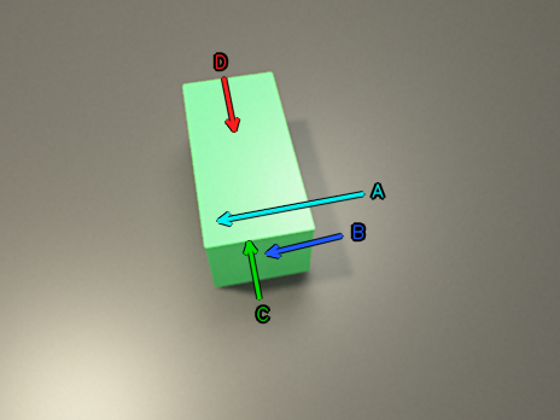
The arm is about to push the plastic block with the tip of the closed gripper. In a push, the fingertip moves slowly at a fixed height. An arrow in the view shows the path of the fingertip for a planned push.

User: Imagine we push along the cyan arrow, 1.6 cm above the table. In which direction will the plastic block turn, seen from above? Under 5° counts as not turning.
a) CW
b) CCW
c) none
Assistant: a
